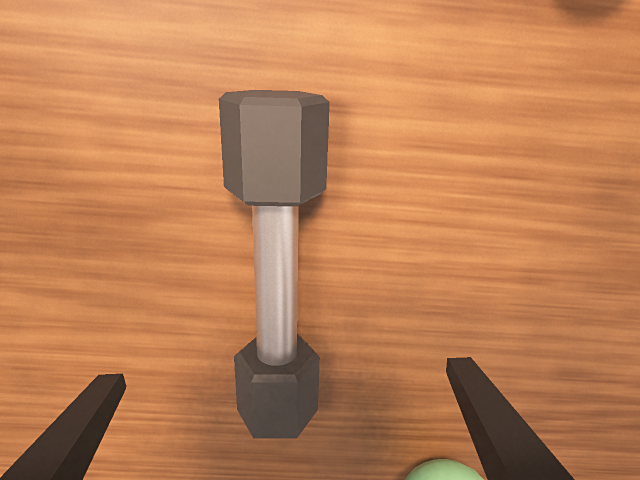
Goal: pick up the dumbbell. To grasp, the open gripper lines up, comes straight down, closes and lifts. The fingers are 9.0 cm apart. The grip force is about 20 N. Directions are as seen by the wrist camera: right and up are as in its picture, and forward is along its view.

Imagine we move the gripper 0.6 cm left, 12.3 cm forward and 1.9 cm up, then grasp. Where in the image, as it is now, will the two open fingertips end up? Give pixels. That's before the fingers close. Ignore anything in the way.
(212, 274) and (371, 267)

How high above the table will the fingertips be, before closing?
1.9 cm

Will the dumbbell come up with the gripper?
Yes.
